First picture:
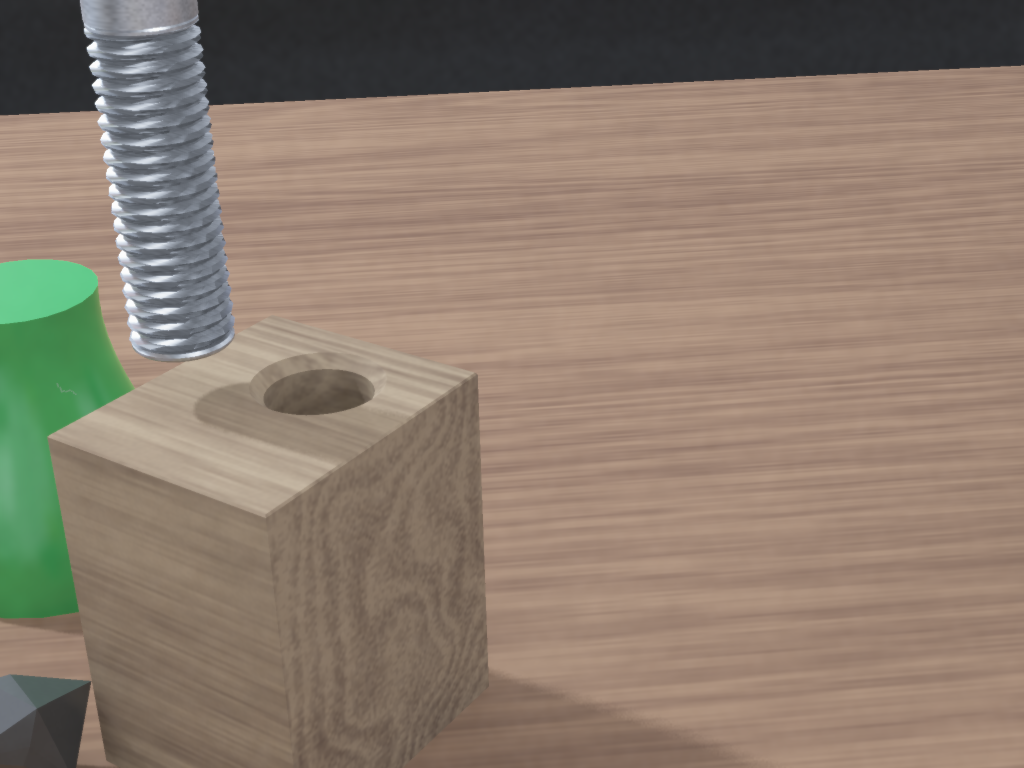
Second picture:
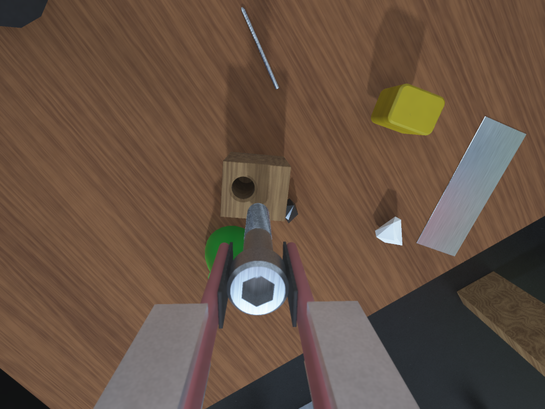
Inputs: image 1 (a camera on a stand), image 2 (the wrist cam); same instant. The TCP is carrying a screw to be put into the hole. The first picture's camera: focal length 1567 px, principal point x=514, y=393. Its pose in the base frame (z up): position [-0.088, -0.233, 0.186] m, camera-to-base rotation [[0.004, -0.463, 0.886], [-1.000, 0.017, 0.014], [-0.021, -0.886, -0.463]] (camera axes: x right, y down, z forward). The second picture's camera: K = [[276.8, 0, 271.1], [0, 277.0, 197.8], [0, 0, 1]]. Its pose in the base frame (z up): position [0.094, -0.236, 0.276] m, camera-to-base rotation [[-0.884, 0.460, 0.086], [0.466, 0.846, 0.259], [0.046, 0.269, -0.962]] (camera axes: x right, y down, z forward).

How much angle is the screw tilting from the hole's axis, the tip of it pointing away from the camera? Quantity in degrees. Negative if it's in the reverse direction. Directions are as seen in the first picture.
0.0
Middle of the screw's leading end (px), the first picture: x=184, y=341
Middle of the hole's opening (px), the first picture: x=318, y=382
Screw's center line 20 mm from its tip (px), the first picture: x=167, y=217
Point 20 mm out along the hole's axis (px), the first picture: x=307, y=263
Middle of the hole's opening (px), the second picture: x=243, y=188
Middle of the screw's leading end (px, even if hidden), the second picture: x=258, y=212
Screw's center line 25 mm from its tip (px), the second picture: x=258, y=225
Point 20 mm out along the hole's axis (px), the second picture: x=241, y=195
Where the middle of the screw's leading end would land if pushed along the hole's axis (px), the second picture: x=258, y=209
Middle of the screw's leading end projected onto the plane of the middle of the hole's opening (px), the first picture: x=190, y=390

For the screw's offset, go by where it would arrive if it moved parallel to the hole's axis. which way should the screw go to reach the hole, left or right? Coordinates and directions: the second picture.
left
